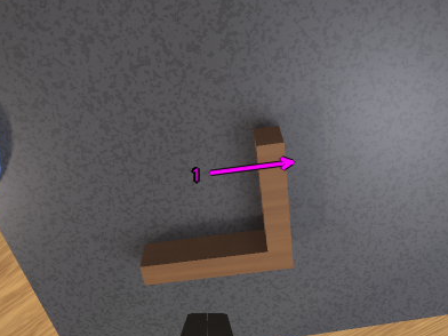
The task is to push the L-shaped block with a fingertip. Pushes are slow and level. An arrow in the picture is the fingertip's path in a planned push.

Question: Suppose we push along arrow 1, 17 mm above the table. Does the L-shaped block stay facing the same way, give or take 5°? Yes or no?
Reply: No
